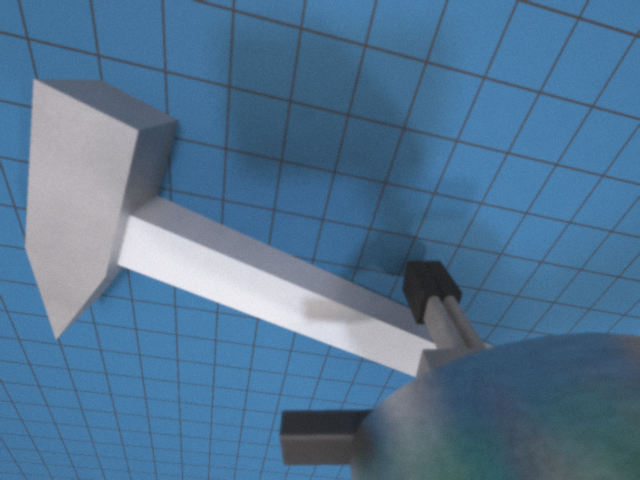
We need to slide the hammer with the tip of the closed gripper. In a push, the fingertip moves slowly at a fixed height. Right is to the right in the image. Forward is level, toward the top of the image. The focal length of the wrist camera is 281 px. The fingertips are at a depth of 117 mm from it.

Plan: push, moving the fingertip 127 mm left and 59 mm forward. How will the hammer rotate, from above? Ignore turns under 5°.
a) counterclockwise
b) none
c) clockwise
a

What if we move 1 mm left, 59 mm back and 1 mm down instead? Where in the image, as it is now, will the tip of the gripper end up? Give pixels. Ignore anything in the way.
[398, 366]

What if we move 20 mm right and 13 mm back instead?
[459, 300]

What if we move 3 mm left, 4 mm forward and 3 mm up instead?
[417, 273]

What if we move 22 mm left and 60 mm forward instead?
[384, 120]

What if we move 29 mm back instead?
[409, 326]
